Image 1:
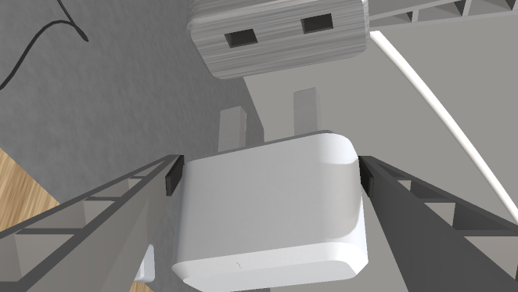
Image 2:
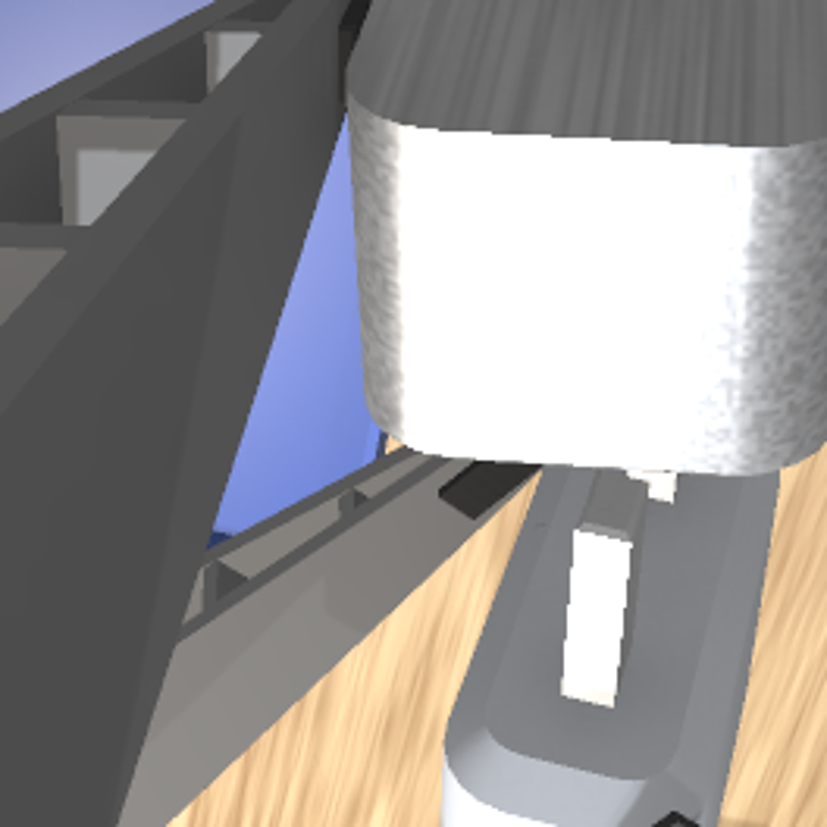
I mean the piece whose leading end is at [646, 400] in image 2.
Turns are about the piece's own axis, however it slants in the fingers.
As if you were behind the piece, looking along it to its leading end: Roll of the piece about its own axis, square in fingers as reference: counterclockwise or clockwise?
counterclockwise
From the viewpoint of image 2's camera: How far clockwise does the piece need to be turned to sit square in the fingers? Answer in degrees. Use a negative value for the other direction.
-22
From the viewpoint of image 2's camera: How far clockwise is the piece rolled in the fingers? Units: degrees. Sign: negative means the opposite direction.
22
